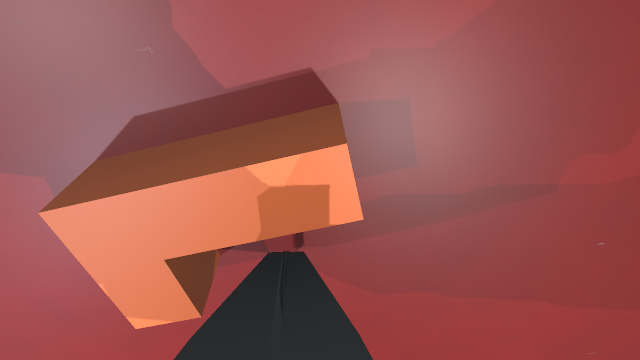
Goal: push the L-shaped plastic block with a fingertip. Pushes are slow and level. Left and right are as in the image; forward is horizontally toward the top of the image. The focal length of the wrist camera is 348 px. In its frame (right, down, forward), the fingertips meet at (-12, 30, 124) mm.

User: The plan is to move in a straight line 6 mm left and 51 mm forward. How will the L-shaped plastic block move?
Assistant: It slides, and turns counterclockwise by about 45° (seen from above).

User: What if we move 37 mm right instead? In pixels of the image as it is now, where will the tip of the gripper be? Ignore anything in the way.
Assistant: (390, 262)

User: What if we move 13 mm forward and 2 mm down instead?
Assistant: (286, 231)
